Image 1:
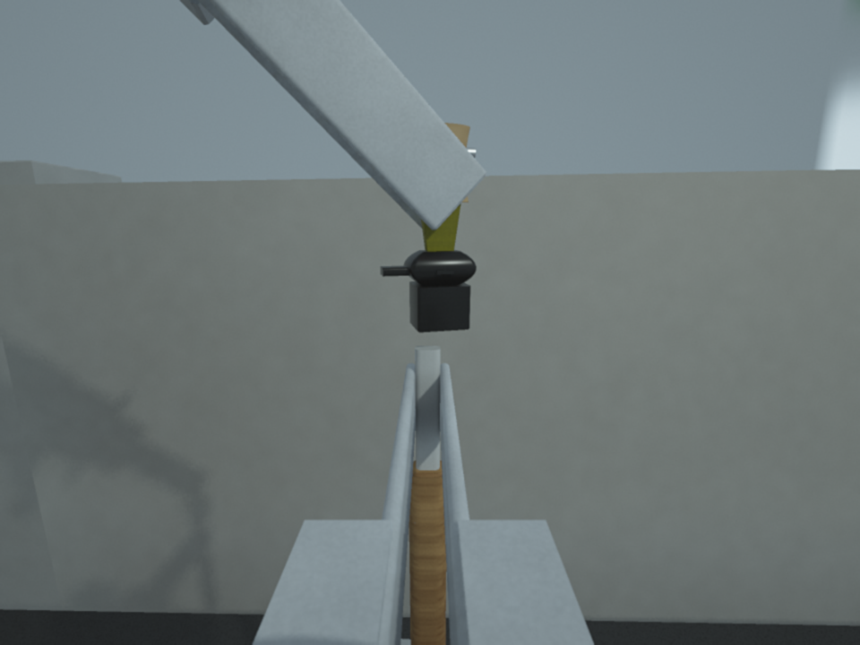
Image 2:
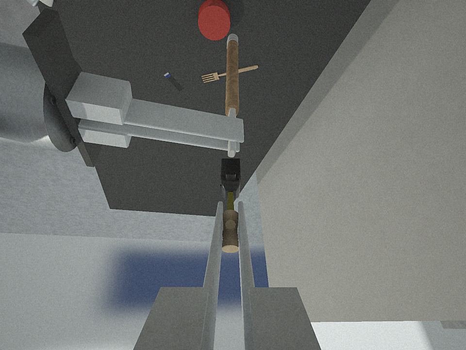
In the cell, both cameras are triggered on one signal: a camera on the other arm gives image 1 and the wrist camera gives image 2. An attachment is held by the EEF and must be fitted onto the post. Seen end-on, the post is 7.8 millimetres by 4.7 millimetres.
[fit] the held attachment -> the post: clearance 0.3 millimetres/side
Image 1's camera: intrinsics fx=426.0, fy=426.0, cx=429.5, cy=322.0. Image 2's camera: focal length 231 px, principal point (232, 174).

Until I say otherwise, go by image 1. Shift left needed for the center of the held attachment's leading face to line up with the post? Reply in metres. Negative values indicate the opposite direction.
0.0034
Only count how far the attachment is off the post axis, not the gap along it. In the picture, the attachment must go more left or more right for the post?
More left
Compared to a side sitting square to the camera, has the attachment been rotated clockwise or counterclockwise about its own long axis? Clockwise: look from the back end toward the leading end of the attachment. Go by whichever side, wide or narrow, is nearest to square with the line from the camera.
counterclockwise
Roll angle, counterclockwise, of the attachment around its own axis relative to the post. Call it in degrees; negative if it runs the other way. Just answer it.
14
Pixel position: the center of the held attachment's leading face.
(438, 326)
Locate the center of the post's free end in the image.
(427, 347)
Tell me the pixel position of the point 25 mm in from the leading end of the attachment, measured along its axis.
(439, 242)
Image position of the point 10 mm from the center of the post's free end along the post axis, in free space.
(427, 316)
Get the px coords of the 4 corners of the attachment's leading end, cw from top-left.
(409, 322), (457, 319), (470, 329), (418, 333)
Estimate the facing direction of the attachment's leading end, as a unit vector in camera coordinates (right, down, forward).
[0.00, 0.97, 0.24]
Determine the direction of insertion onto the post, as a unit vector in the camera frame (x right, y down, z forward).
[0.00, 0.97, 0.24]
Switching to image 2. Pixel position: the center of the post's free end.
(231, 153)
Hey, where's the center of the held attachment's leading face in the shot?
(230, 165)
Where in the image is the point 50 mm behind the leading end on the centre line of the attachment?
(230, 238)
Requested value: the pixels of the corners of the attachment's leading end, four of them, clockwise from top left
(221, 158), (240, 158), (239, 171), (222, 171)
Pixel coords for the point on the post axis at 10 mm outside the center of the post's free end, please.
(231, 166)
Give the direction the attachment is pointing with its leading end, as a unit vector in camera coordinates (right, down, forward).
[0.00, -0.85, 0.53]
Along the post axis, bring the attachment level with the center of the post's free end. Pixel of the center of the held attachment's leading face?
(231, 156)
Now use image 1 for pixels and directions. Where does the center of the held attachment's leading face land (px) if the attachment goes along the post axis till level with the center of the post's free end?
(438, 347)
